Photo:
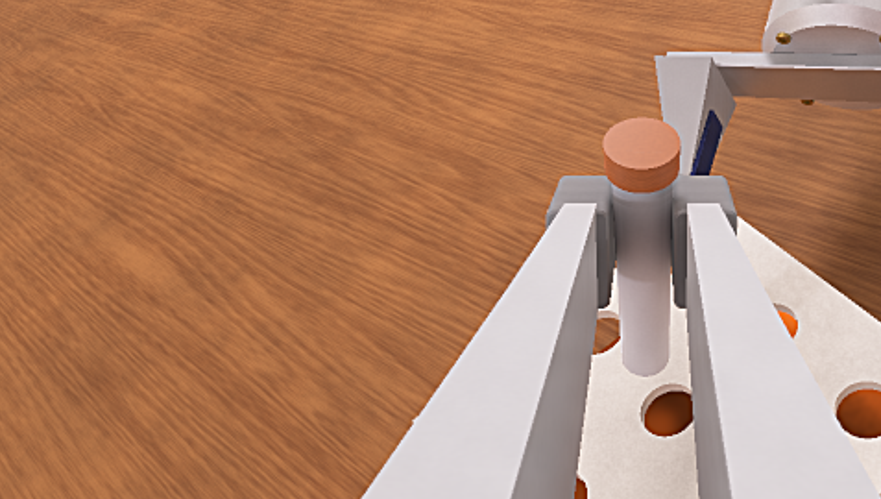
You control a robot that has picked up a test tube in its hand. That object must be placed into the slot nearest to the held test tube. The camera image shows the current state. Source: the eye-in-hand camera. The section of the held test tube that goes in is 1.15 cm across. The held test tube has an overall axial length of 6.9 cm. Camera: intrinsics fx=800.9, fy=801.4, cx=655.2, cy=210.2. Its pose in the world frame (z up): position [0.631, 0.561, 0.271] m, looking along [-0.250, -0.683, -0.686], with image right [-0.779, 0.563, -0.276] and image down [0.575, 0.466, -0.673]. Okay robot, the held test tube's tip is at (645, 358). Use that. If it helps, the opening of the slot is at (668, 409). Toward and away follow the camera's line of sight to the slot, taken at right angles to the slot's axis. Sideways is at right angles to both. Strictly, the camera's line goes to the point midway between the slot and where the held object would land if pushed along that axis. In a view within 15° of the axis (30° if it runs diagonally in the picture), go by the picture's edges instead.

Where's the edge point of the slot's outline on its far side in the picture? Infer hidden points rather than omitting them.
(657, 387)
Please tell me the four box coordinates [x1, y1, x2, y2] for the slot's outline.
[640, 383, 697, 436]
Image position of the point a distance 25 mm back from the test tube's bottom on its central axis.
(644, 293)
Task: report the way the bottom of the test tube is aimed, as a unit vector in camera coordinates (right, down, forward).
[0.00, 0.69, 0.72]
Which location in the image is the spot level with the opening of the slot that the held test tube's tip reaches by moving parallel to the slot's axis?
(671, 409)
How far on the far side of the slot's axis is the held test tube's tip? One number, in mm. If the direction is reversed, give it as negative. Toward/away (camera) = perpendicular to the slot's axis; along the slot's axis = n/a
-0.4
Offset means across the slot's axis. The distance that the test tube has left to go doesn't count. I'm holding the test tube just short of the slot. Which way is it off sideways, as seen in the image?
Right.
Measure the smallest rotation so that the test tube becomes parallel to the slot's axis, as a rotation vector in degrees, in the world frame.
[10, 13, 0]
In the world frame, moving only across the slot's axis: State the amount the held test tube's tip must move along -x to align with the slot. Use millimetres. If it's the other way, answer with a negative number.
-0.7
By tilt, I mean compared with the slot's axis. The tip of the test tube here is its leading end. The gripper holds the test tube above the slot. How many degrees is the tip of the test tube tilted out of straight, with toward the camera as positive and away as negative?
-7.2°
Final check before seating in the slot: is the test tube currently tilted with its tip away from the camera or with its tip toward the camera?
It is tilted with its tip 7.2° away from the camera.
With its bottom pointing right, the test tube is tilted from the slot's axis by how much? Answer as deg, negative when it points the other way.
-14.3
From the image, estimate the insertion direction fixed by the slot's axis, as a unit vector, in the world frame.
[0.00, 0.00, -1.00]
